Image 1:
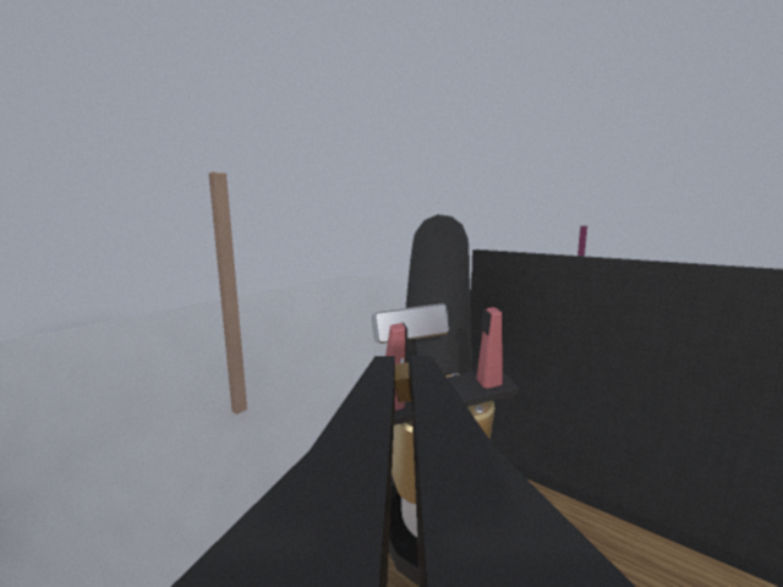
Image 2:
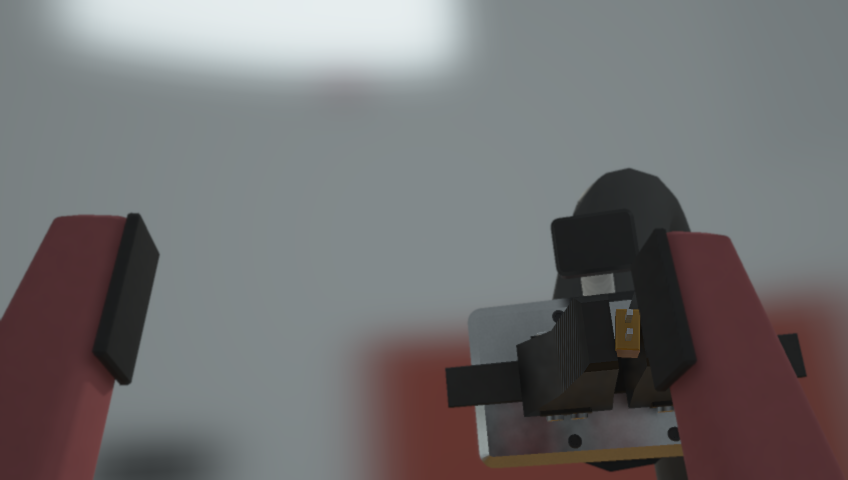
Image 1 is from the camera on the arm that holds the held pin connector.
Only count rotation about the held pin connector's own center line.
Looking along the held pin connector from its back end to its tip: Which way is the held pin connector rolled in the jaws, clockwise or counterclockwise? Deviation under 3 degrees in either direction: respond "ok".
counterclockwise
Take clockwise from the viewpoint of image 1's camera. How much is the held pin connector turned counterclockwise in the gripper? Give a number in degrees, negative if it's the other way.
8.6
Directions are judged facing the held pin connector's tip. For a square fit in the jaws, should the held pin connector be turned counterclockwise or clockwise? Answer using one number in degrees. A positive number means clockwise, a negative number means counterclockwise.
-8.6
